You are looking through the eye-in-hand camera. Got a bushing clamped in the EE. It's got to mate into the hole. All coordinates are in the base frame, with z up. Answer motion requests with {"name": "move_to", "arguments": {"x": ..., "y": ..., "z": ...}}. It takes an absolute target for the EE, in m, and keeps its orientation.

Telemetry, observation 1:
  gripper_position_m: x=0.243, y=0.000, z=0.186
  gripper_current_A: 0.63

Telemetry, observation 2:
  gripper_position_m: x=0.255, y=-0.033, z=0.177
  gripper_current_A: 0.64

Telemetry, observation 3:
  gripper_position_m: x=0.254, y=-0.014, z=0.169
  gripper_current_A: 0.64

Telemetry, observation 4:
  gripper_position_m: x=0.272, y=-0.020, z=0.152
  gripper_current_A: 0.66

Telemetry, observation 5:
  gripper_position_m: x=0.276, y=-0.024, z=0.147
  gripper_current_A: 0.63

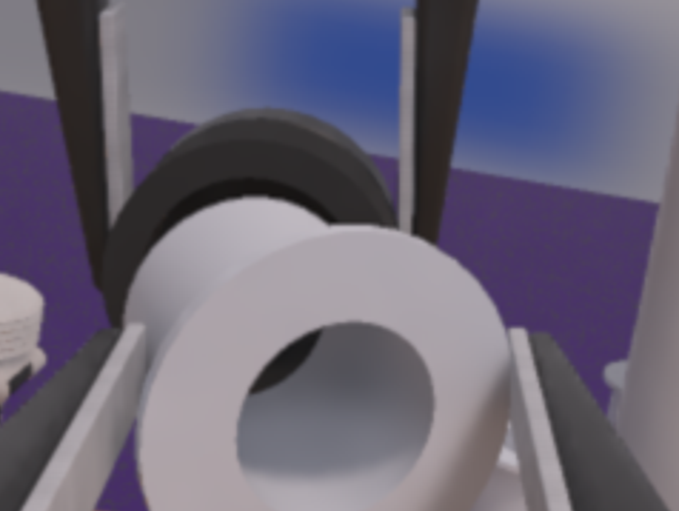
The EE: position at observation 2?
x=0.255, y=-0.033, z=0.177

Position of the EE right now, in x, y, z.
x=0.276, y=-0.024, z=0.147

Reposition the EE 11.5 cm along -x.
{"name": "move_to", "arguments": {"x": 0.161, "y": -0.024, "z": 0.147}}
